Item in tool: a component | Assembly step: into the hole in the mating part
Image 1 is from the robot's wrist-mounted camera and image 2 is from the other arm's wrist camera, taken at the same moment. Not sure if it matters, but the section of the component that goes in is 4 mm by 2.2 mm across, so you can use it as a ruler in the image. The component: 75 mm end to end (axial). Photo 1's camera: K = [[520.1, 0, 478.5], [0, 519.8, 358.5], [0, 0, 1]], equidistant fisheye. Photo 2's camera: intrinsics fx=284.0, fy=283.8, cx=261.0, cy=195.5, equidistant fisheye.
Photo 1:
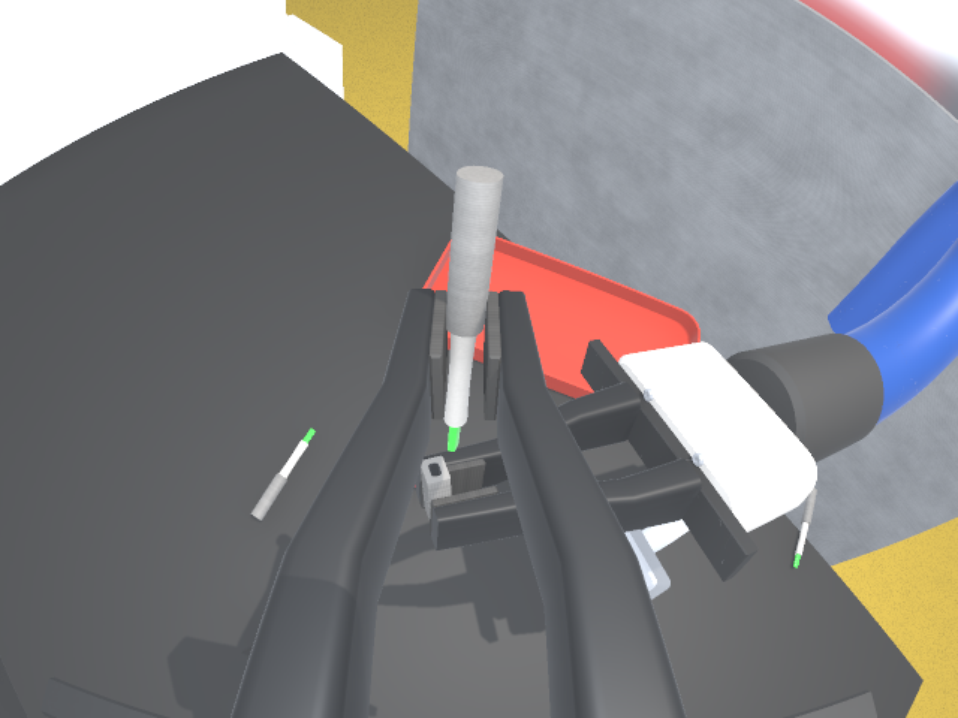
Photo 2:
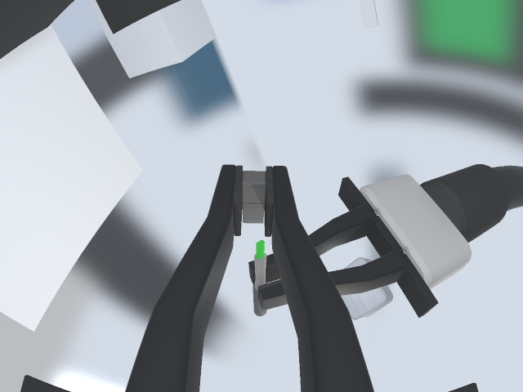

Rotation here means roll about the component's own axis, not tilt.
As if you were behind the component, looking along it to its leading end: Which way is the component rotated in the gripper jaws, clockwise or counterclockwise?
clockwise
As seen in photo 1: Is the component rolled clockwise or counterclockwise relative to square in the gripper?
clockwise
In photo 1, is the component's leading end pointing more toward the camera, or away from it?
away
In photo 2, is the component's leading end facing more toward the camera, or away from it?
toward
